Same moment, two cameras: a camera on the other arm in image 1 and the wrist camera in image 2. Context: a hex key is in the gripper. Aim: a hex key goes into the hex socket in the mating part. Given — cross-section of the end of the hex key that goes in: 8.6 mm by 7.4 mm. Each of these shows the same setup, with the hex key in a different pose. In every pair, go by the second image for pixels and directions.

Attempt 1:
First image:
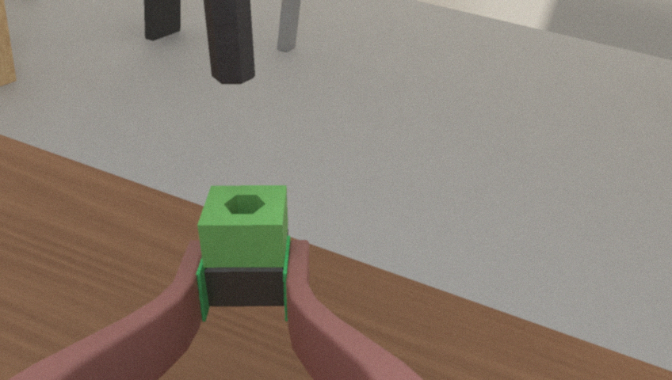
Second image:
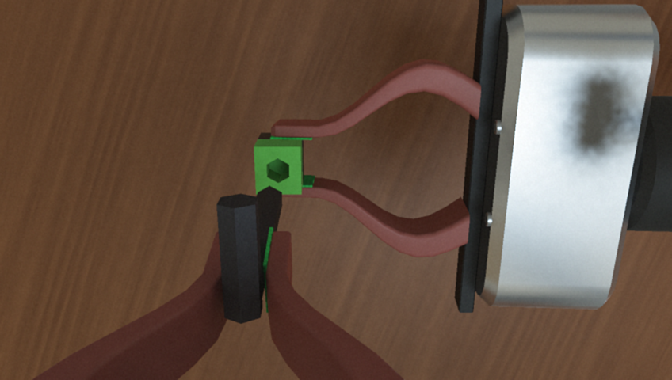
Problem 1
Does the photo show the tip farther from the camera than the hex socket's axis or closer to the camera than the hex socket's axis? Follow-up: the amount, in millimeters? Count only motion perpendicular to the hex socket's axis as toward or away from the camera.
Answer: 0 mm

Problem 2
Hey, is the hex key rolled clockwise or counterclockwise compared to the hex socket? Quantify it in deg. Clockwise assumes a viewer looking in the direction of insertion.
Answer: 0 degrees
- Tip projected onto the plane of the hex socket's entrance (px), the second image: (278, 170)

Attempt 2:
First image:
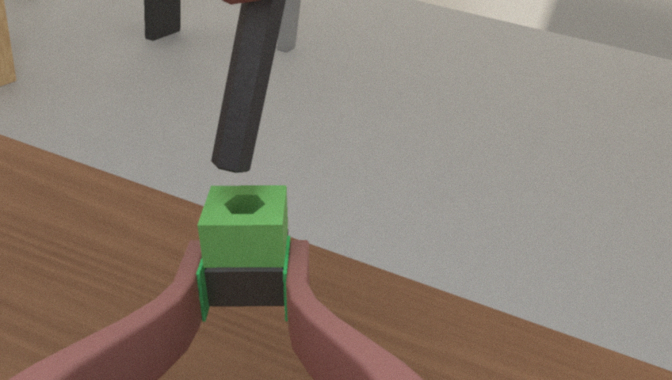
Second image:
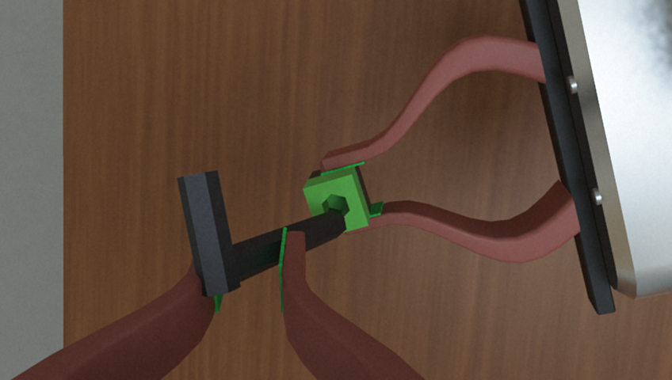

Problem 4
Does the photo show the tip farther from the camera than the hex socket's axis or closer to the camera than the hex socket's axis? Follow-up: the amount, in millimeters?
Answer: Farther, 2 mm

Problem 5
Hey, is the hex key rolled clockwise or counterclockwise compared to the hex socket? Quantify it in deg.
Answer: Clockwise, 4 degrees
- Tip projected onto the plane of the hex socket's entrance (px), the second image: (338, 214)

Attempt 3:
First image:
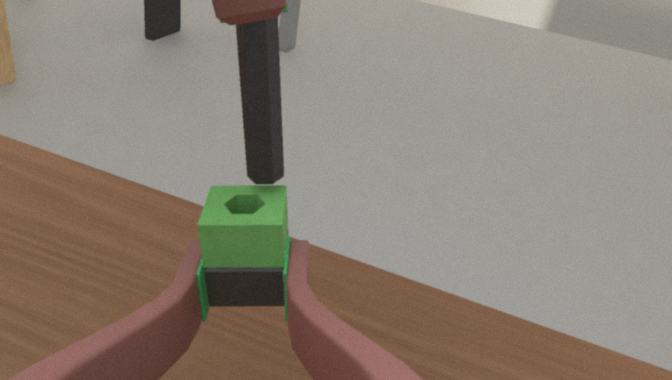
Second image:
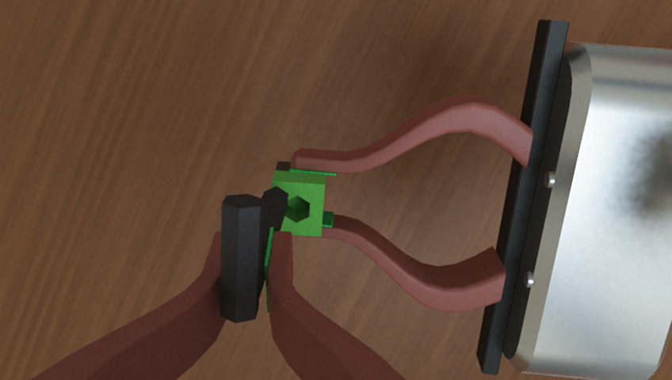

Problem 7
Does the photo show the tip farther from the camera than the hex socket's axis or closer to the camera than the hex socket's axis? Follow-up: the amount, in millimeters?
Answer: Closer, 3 mm

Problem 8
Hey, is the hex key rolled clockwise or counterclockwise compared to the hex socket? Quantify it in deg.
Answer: 0 degrees
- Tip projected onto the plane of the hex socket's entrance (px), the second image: (277, 195)
